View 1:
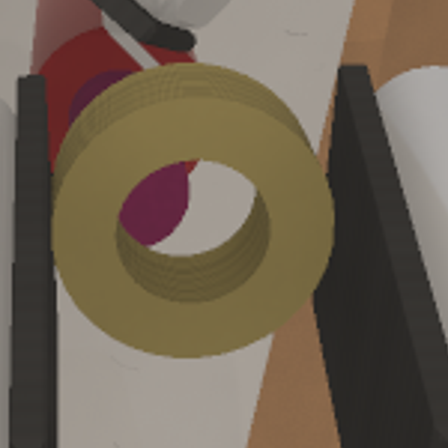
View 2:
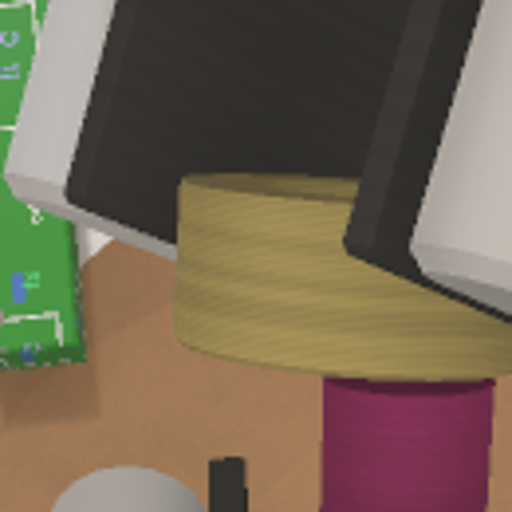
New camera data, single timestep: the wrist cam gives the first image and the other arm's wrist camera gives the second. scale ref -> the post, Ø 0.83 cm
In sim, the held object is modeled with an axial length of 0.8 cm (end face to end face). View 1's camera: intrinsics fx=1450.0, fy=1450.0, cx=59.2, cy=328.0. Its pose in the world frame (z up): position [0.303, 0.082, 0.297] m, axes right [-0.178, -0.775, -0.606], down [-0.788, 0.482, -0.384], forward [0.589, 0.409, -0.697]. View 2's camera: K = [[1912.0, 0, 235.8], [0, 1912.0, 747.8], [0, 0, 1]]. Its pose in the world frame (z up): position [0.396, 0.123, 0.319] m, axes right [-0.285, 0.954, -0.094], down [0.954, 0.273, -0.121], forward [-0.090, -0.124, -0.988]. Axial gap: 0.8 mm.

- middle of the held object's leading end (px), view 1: (183, 189)
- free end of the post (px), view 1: (129, 193)
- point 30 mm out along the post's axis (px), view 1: (154, 374)
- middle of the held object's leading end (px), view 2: (351, 350)
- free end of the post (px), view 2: (409, 377)
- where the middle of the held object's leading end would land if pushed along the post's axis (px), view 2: (351, 365)
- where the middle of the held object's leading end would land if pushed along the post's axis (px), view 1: (182, 186)
